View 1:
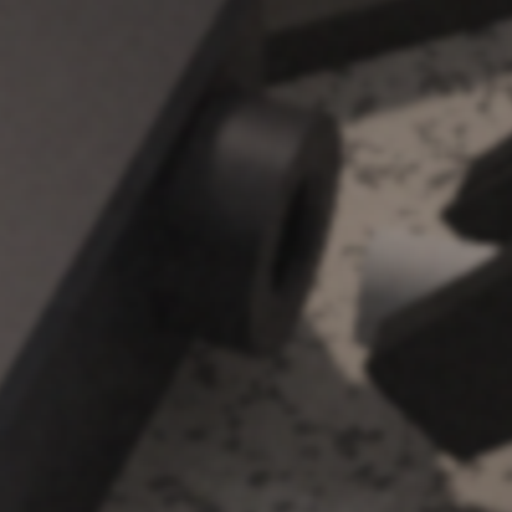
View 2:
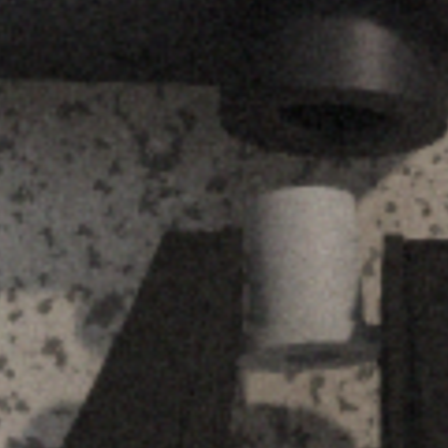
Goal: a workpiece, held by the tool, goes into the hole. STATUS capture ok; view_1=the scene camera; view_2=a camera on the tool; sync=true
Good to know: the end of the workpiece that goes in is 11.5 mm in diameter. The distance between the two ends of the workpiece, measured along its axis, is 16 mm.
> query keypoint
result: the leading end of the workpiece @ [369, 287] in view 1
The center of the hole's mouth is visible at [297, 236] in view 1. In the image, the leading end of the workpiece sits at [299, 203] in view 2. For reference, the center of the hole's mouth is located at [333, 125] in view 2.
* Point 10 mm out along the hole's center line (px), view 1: [395, 265]
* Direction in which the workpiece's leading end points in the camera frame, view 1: [-0.95, -0.14, 0.27]
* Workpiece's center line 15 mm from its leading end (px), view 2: [310, 345]
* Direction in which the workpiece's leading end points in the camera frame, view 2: [-0.08, -0.94, 0.32]
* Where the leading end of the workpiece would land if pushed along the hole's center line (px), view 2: [303, 125]
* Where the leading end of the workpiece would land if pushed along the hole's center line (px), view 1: [284, 262]
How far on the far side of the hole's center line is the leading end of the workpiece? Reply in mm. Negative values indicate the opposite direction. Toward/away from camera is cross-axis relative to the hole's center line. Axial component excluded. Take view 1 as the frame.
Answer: -1.9
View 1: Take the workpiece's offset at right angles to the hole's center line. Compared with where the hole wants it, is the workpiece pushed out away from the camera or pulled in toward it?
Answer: Pulled in
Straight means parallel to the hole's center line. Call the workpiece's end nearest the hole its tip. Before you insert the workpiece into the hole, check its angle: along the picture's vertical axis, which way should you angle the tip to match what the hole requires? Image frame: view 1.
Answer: Up
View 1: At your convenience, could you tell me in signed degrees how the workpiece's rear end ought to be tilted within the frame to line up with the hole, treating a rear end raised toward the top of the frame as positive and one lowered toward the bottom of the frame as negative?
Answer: -6°
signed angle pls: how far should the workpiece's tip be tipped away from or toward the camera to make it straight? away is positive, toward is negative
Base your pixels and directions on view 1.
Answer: +3°
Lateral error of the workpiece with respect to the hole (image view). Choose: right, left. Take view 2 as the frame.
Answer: Left
